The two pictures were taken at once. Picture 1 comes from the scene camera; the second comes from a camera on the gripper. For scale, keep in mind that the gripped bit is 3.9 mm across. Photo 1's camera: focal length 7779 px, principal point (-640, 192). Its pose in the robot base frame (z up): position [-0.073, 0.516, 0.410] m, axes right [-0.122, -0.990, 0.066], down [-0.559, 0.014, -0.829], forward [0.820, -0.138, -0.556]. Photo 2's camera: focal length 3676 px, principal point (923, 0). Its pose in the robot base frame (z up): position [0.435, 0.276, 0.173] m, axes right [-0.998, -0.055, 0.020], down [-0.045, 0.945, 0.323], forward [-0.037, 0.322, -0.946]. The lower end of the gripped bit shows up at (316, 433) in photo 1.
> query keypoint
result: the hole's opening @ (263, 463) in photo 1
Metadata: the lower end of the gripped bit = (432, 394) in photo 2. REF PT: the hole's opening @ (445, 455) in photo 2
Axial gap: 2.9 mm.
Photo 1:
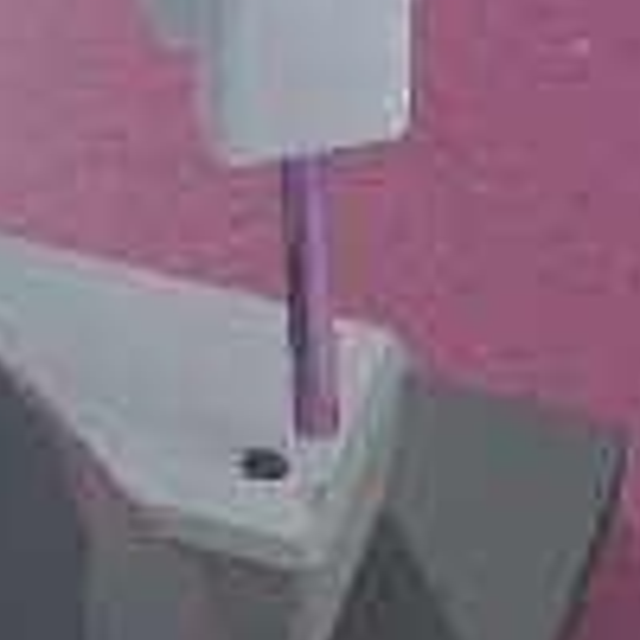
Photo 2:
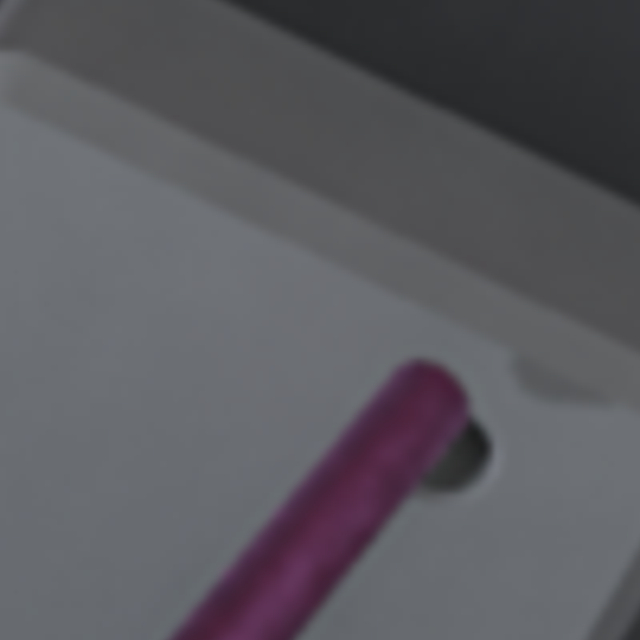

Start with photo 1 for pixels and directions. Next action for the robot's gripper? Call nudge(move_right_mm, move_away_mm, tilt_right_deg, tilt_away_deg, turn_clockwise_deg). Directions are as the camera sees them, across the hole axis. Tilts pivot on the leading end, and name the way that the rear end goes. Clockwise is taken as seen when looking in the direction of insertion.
nudge(-4.0, -1.6, 11, -15, 0)
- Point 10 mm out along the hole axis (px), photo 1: (279, 368)
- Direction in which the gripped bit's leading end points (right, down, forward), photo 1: [0.08, 0.95, 0.30]
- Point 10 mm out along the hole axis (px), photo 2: (420, 562)
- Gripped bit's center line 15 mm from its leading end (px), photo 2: (279, 582)
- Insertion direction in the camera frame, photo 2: [-0.02, -0.32, 0.95]
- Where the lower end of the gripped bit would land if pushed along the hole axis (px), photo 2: (439, 366)
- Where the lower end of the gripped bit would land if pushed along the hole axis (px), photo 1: (311, 460)
